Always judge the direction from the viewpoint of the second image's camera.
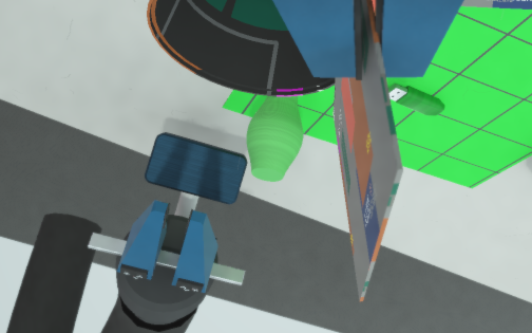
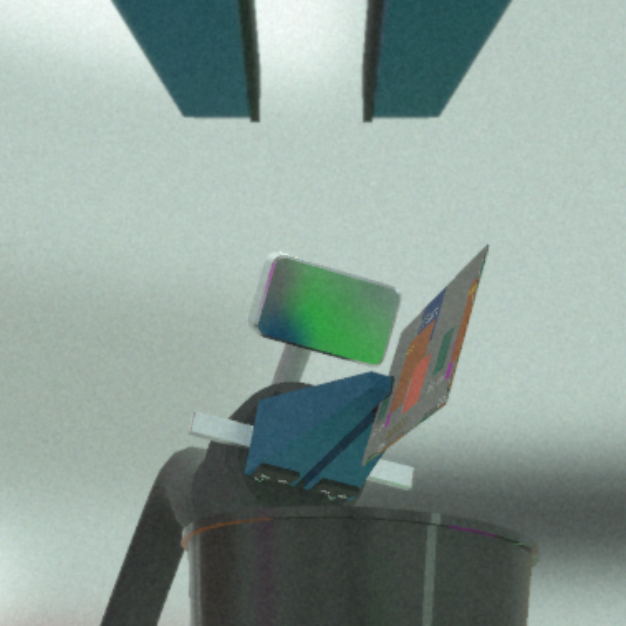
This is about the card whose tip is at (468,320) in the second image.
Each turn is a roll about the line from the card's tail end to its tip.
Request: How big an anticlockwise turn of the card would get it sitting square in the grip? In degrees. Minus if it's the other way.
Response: 8.5

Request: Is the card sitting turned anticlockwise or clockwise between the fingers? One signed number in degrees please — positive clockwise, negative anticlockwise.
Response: 8.5
